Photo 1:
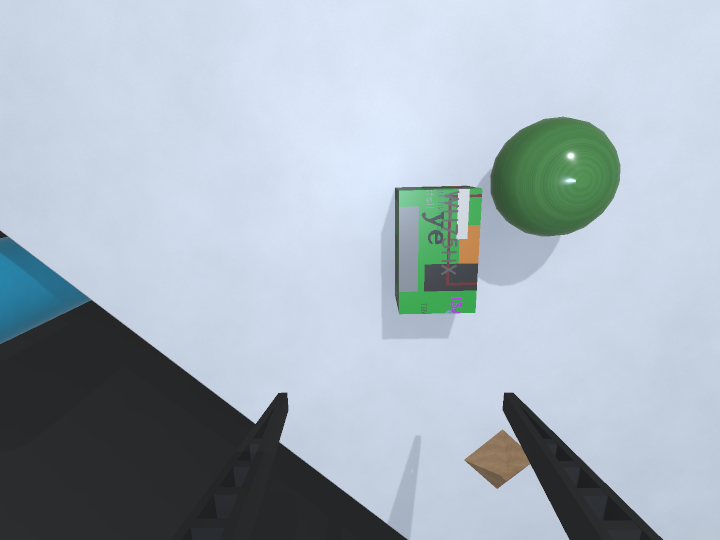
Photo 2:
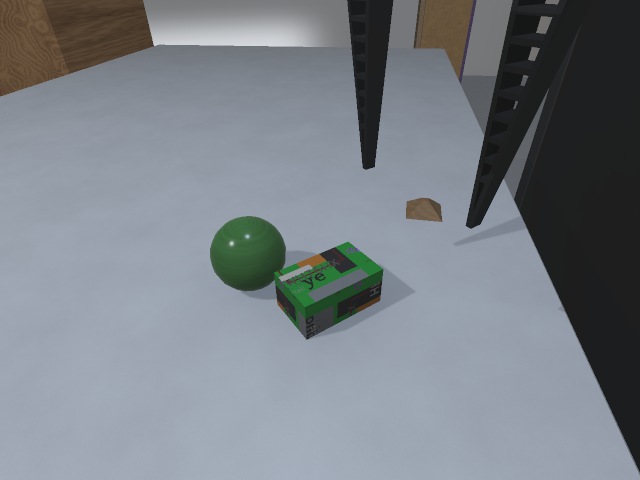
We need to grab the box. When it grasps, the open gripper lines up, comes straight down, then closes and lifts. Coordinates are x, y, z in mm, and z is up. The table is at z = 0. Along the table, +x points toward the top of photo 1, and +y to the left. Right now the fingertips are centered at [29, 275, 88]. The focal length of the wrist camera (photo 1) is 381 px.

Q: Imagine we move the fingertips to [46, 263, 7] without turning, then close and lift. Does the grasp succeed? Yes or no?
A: Yes
